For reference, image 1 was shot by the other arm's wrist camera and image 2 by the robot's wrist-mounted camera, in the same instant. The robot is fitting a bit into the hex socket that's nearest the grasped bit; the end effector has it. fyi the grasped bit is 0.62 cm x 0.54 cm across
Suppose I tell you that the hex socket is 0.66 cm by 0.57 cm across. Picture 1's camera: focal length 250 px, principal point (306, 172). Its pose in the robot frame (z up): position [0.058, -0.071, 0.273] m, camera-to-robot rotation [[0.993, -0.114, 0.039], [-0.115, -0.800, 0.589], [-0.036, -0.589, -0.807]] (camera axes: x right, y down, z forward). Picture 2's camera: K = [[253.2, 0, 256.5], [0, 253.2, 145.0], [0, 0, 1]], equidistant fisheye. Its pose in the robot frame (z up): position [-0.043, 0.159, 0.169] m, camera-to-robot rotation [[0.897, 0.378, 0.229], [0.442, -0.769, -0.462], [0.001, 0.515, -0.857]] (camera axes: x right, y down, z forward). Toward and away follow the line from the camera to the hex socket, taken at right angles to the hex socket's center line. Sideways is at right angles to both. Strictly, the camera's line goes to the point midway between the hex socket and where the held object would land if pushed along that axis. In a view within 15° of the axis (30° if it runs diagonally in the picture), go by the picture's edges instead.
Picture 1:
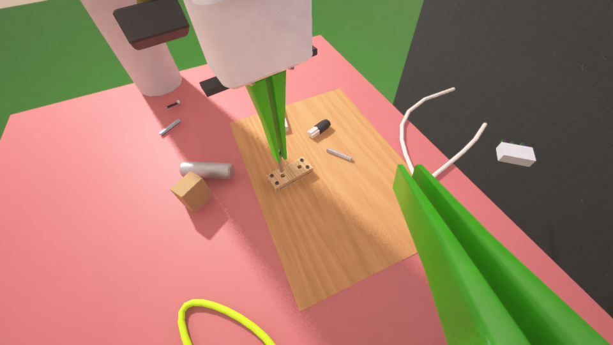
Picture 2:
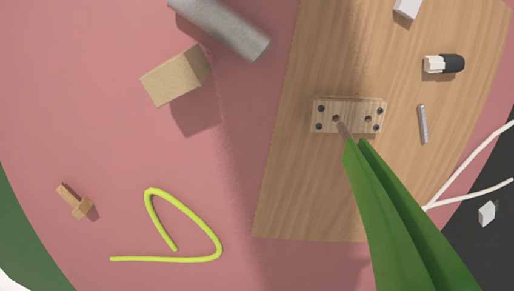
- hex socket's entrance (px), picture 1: (282, 175)
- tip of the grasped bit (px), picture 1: (281, 170)
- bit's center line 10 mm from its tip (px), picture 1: (280, 165)
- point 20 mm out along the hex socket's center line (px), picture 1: (280, 166)
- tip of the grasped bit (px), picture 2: (340, 124)
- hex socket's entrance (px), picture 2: (335, 118)
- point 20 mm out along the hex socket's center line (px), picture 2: (344, 131)
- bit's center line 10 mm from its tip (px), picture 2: (344, 131)
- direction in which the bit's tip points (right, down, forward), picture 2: [0.00, -0.52, 0.86]
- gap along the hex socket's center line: 10.4 mm
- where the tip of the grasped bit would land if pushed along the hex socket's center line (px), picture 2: (335, 118)
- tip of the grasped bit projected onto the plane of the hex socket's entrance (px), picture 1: (282, 175)
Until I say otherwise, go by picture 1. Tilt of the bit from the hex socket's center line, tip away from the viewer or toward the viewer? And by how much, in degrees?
0.0 deg
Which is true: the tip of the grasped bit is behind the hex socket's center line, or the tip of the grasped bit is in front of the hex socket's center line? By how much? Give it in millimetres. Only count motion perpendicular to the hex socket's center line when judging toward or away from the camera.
0.0 mm
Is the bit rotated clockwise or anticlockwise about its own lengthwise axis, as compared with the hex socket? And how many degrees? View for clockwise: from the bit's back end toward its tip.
Unclear from this view: somewhere between 4.0 deg clockwise and 26.0 deg anticlockwise. A closer look or another angle would help.
